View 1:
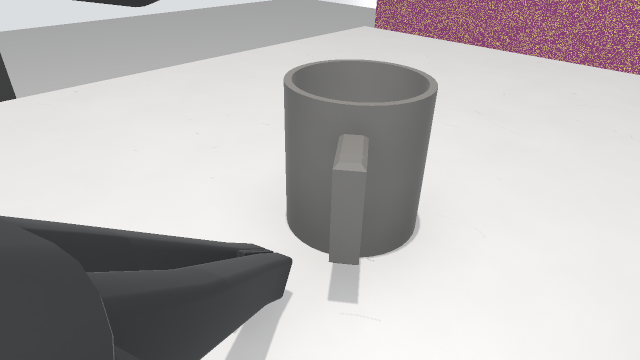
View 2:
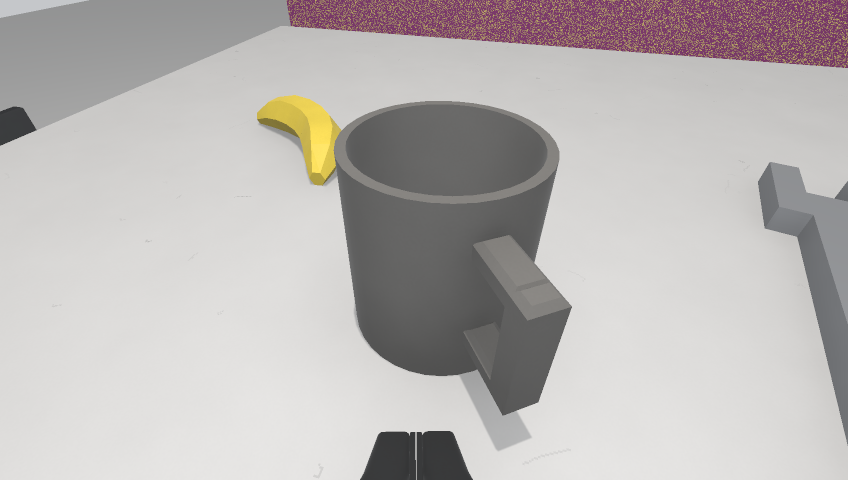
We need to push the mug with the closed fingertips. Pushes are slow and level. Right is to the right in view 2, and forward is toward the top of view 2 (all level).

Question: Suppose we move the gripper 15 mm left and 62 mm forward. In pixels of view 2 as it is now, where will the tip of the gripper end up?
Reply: (381, 298)

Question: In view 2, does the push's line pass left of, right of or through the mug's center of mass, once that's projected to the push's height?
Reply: Left of it

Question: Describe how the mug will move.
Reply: It slides, and turns clockwise by about 30° (seen from above).

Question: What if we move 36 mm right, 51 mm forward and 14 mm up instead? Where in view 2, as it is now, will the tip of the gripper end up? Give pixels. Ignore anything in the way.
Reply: (517, 296)

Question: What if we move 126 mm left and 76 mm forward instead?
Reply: (123, 272)
